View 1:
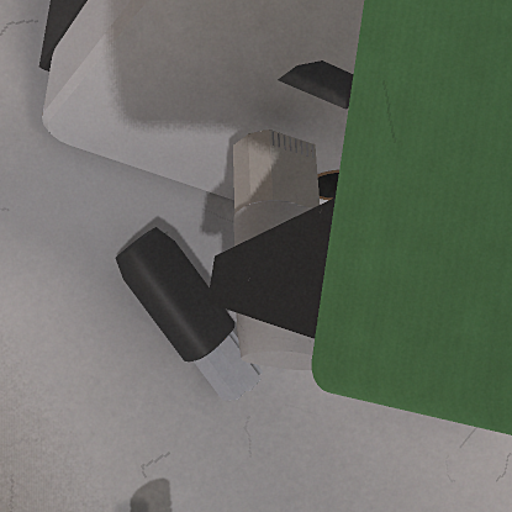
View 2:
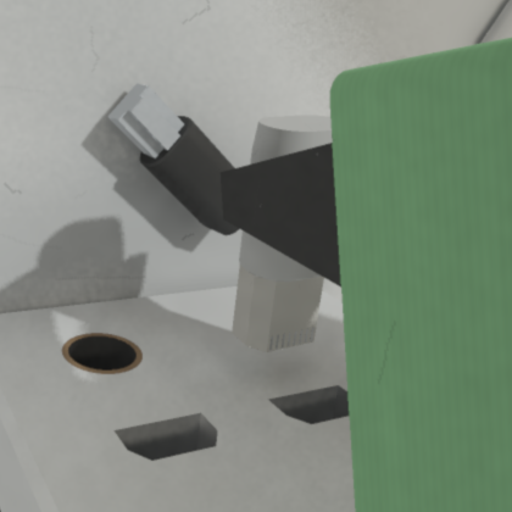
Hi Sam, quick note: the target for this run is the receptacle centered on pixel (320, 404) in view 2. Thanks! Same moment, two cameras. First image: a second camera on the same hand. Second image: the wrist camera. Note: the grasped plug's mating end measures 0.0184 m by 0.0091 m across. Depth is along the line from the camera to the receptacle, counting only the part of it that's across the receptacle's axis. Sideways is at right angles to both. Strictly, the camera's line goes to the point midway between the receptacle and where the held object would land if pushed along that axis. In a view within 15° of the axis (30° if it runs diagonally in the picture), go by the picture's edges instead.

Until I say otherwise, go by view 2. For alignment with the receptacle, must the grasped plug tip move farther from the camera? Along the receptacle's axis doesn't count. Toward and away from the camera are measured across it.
No

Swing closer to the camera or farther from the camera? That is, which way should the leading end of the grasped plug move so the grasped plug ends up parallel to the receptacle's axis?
Closer
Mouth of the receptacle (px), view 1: (329, 83)
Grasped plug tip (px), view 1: (278, 145)
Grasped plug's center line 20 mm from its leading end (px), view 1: (283, 226)
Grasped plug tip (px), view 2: (277, 337)
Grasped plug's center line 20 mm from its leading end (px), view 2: (288, 256)
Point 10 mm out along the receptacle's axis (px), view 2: (327, 361)
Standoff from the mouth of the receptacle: 7.6 mm
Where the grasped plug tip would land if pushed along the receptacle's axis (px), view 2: (273, 367)
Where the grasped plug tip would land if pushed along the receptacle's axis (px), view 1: (279, 116)
